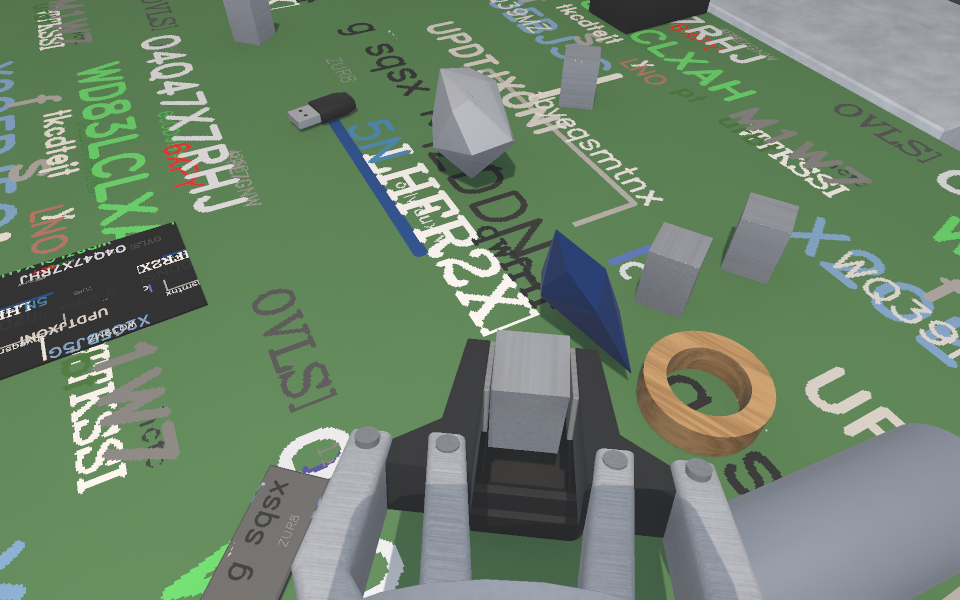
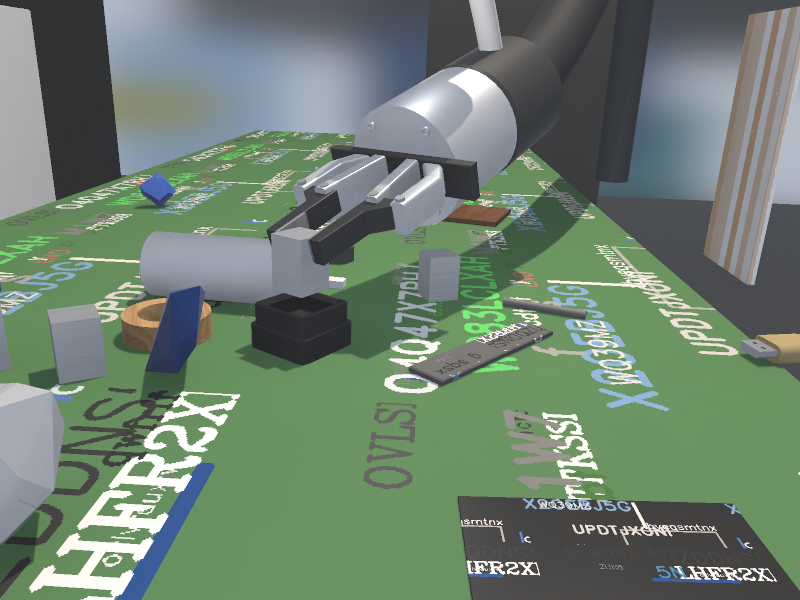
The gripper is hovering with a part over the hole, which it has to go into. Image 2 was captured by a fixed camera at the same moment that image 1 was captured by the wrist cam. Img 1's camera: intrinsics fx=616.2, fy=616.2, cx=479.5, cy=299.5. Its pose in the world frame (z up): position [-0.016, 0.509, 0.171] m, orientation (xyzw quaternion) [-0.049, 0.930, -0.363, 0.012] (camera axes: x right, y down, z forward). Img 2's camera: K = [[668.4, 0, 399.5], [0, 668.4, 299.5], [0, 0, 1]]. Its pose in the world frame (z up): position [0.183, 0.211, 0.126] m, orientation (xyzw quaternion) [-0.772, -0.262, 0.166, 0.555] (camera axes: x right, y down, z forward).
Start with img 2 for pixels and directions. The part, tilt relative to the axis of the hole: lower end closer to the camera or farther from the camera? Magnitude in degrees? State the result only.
0°
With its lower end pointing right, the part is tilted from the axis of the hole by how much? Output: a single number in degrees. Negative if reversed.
0
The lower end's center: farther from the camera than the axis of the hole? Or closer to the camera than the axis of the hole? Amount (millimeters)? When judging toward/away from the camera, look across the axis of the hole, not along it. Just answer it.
2.8 mm closer
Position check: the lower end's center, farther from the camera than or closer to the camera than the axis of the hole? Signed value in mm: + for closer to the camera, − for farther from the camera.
2.8
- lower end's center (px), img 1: x=524, y=420
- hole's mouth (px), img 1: x=528, y=441
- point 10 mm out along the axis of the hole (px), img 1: x=531, y=422
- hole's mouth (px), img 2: x=301, y=301
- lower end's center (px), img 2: x=300, y=289
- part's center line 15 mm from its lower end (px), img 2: x=300, y=257
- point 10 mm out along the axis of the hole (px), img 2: x=301, y=281
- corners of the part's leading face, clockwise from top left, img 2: x=272, y=289, x=300, y=280, x=328, y=288, x=301, y=298
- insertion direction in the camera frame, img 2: [-0.04, 0.94, 0.33]
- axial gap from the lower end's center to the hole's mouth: 7.2 mm
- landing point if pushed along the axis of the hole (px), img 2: x=301, y=304
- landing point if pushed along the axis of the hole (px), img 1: x=522, y=433
